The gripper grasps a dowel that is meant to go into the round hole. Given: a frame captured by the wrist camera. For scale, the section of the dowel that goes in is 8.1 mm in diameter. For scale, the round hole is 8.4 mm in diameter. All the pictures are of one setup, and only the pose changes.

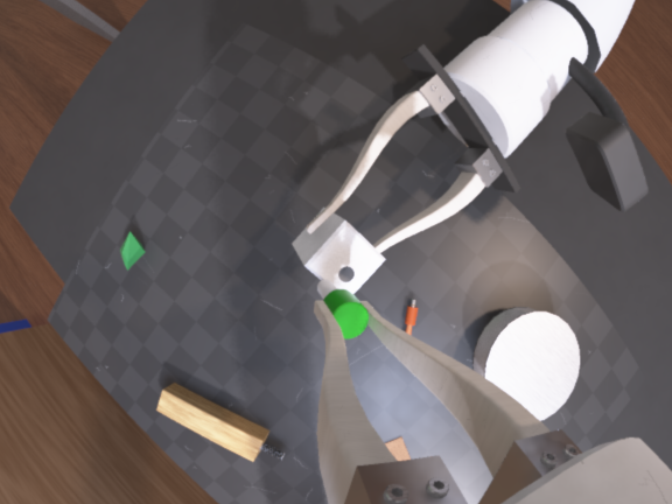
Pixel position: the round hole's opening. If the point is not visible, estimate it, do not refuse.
[346, 274]

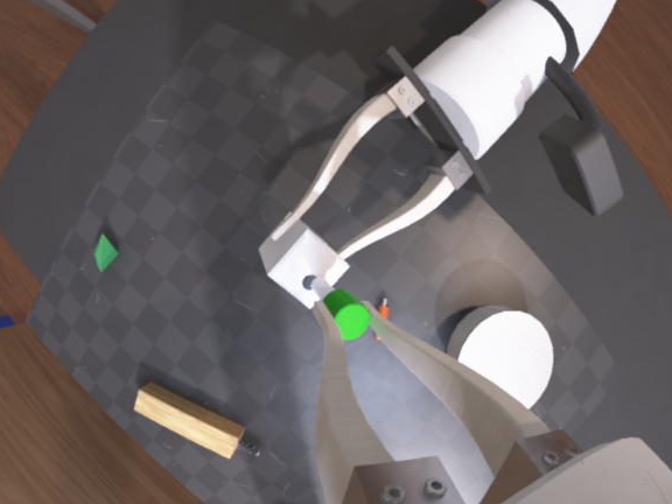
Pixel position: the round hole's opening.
[310, 282]

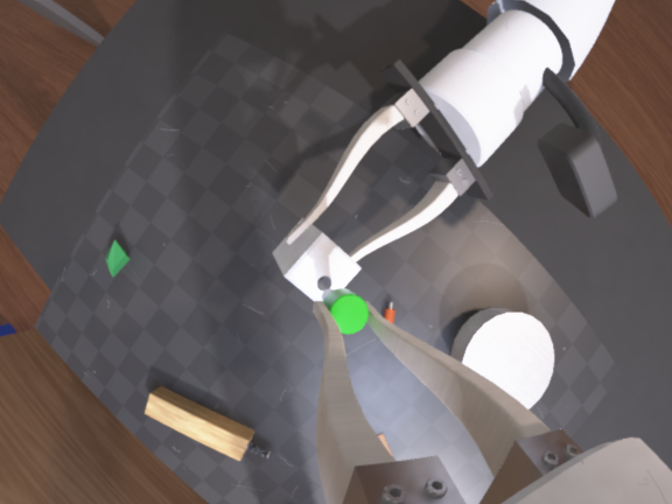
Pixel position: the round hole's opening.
[324, 283]

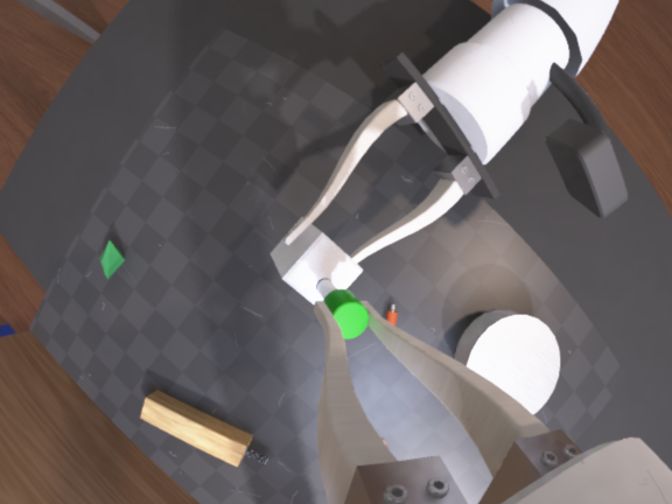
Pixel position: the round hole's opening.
[324, 286]

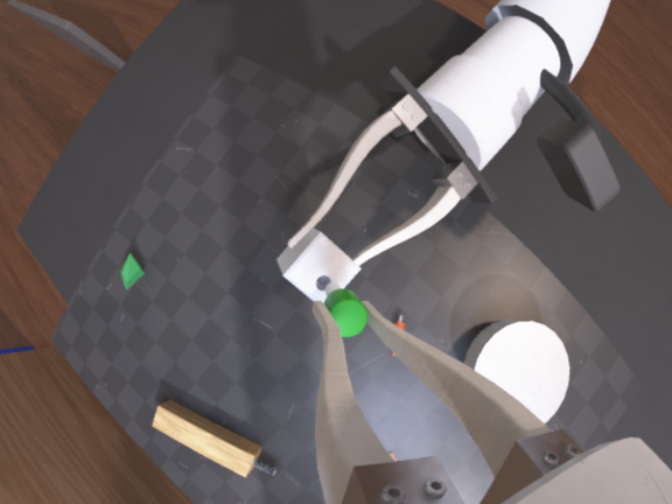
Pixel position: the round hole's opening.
[323, 283]

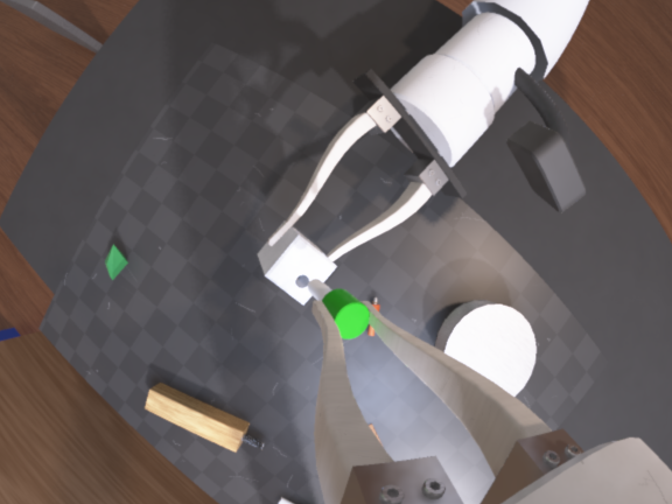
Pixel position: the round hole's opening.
[302, 281]

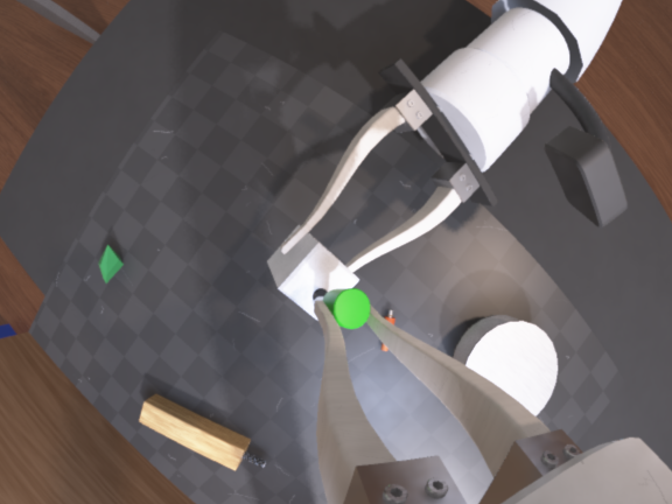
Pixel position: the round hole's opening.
[320, 296]
